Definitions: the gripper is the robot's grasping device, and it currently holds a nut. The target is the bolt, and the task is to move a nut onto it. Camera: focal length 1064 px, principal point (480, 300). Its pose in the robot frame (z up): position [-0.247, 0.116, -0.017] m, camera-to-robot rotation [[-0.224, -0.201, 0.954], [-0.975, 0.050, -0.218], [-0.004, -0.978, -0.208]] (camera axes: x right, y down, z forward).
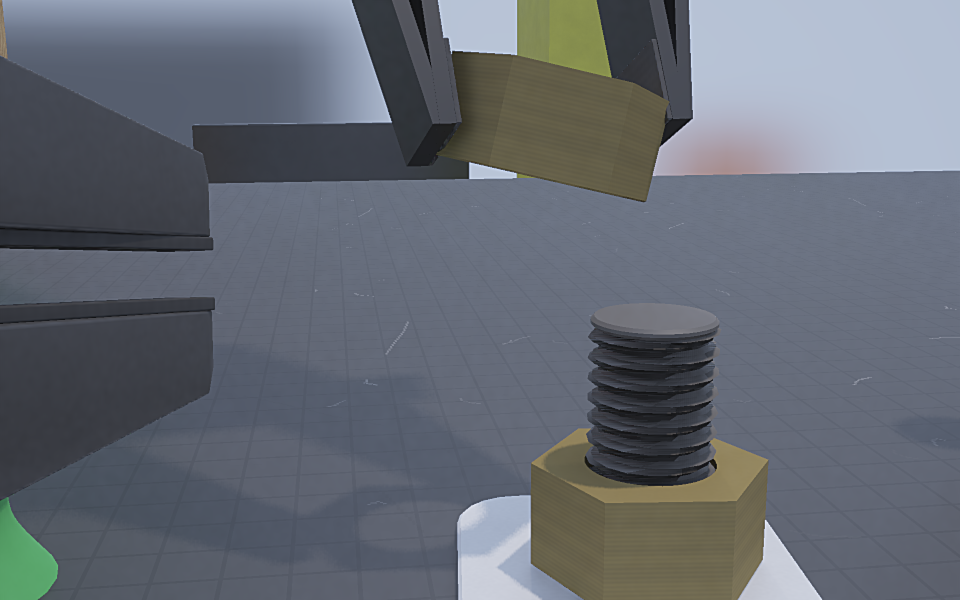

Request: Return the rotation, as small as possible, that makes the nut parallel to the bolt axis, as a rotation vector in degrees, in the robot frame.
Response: [-14, -2, 0]

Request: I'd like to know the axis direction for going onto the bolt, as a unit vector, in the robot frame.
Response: [0.00, 0.00, -1.00]

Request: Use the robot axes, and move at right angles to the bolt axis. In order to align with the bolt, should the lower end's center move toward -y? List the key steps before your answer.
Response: Move to the right ≈ 18.6 mm, along [-0.33, -0.95, 0.00]
Move away from the viewer ≈ -18.9 mm, along [0.95, -0.33, 0.00]
y: 18.6 × -0.95 + -18.9 × -0.33 = -11.4 mm
Answer: yes

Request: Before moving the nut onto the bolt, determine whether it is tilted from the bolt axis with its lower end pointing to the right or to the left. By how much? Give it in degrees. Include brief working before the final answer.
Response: Lower end at (538, 178)
10 mm back along its center line: (552, 118)
If it were straight, that would be at (538, 117)
The difference has a component of 13.2 px to the right
At about 6.09 px/mm, that's 13.2 / 6.09 = 2.2 mm
Its rear end leans asin(2.2 / 10) = 13° that way, so its lower end points to the left
Answer: 13° left

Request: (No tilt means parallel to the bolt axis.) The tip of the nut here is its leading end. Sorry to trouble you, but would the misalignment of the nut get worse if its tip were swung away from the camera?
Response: No

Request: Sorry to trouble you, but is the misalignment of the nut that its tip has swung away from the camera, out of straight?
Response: No

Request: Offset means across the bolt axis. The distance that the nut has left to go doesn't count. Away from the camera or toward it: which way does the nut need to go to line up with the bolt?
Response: toward

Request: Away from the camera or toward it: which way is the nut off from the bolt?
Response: away

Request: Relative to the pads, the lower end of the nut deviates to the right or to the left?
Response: left

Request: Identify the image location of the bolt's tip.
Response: (654, 315)

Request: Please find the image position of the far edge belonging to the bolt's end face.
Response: (651, 303)

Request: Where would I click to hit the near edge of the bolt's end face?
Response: (657, 329)

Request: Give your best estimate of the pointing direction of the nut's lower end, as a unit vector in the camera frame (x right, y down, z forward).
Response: [-0.22, 0.97, 0.12]

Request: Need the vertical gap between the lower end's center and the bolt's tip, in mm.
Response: 18.7

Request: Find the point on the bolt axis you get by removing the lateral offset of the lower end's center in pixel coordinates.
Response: (658, 191)

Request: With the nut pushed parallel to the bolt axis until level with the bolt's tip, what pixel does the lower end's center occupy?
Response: (537, 288)
